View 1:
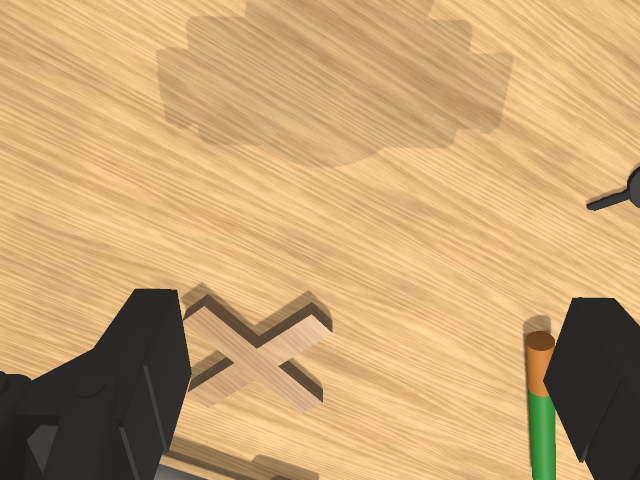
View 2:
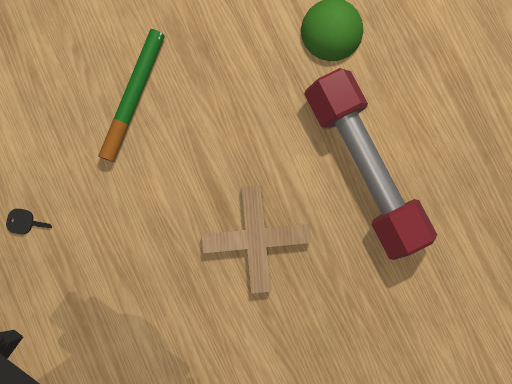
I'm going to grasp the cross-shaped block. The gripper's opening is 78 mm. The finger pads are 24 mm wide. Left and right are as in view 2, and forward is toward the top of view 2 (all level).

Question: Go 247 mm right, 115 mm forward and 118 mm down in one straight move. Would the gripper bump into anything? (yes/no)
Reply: yes
